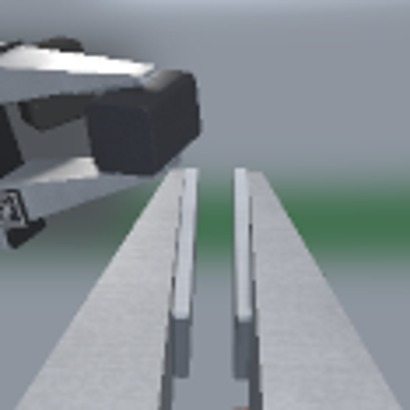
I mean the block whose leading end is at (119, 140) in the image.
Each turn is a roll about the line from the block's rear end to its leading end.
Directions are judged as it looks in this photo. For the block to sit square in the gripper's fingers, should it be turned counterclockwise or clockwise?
Counterclockwise

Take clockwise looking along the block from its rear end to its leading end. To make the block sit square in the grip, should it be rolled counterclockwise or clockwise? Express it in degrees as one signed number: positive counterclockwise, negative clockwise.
-10
